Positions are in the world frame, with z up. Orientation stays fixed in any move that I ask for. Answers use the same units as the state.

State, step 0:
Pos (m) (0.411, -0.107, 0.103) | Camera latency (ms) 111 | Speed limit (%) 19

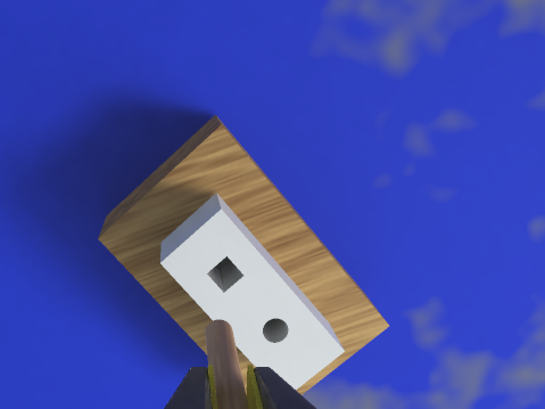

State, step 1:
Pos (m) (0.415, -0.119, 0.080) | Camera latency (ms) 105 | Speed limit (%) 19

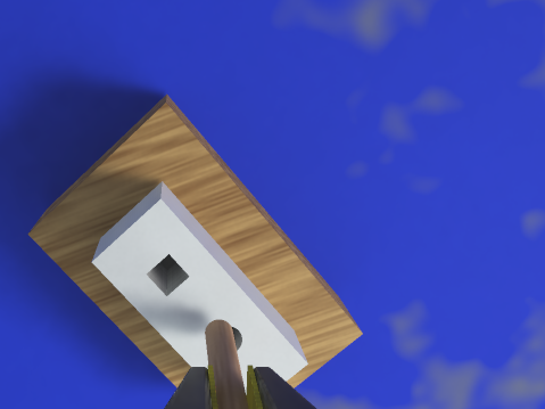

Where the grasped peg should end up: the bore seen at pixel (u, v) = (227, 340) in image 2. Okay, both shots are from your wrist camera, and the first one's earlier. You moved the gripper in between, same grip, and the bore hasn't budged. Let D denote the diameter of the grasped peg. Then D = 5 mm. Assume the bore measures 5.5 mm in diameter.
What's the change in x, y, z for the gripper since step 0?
(0.004, -0.012, -0.023)
